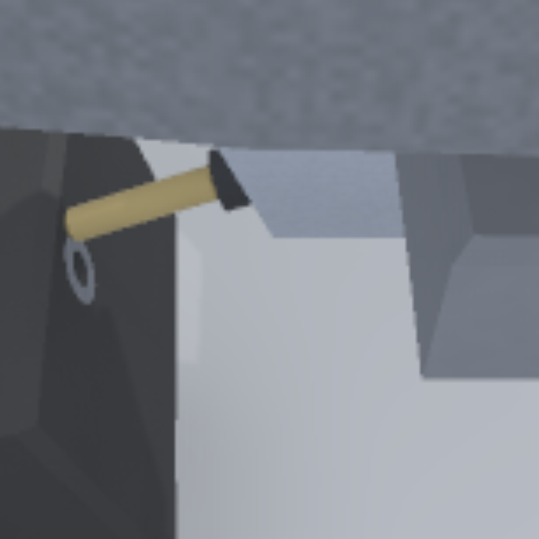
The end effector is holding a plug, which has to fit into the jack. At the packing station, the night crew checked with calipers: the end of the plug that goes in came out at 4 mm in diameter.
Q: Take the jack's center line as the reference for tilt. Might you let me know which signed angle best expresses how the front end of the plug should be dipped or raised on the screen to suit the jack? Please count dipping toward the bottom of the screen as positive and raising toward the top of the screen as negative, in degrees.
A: -3°

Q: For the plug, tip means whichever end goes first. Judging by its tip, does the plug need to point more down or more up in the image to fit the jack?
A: up

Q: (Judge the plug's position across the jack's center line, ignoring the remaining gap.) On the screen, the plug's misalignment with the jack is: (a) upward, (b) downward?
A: (a) upward

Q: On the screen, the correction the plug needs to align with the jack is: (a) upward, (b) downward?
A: (b) downward
